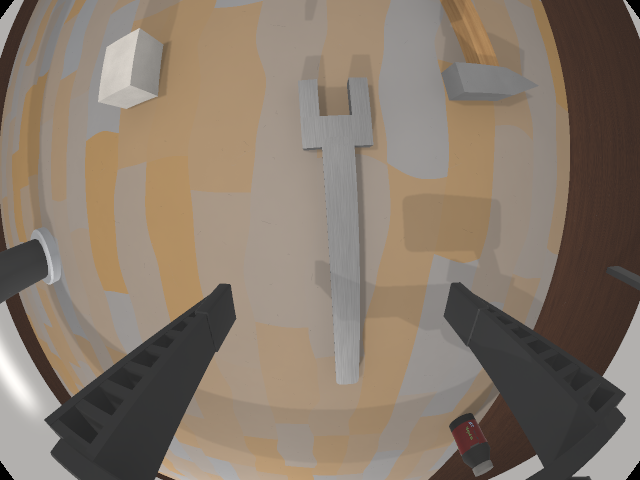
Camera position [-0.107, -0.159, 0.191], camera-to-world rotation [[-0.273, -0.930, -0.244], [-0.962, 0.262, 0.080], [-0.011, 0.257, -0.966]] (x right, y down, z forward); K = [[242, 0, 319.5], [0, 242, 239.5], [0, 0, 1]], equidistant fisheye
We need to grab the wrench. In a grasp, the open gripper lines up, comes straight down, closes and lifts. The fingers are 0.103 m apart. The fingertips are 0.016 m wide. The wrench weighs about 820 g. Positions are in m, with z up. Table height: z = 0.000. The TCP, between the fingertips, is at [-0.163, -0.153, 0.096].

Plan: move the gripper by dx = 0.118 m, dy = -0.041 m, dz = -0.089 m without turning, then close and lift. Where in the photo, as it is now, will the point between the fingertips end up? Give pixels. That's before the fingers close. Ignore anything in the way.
[344, 90]

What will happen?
It swings in the fingers, since they grip too far from its center of mass.

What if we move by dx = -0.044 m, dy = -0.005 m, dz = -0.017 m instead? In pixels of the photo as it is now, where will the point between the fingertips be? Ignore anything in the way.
[366, 349]

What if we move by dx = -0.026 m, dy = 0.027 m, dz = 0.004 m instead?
[305, 363]

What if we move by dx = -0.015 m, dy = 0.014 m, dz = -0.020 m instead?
[323, 315]

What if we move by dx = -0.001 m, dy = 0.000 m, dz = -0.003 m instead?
[344, 304]
